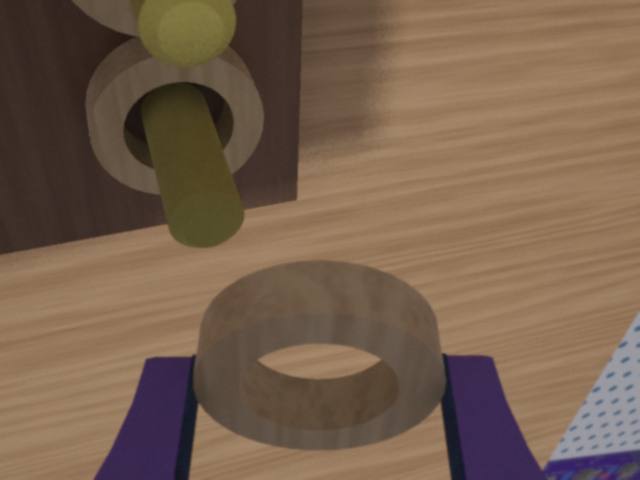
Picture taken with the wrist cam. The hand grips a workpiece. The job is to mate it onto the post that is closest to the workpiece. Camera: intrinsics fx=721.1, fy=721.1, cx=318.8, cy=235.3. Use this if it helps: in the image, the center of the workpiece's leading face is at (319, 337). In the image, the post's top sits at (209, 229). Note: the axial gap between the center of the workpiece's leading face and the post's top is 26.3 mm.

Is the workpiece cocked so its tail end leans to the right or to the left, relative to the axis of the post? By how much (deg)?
Left, 17.2 degrees
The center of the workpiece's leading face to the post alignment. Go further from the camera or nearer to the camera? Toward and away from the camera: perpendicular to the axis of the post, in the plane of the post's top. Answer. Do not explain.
Further
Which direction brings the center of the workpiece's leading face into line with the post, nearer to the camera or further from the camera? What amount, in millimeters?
Further, 1.2 mm
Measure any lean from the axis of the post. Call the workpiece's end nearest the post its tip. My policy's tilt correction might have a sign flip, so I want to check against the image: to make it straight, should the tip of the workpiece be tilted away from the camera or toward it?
The tip should be tilted toward the camera.
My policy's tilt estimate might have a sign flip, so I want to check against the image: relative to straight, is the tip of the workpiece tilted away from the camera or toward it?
The tip is tilted away from the camera.
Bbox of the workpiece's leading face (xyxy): [200, 258, 437, 399]
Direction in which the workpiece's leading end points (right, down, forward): [0.00, -0.72, 0.69]
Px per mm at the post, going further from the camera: 4.6
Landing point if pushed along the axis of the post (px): (267, 204)
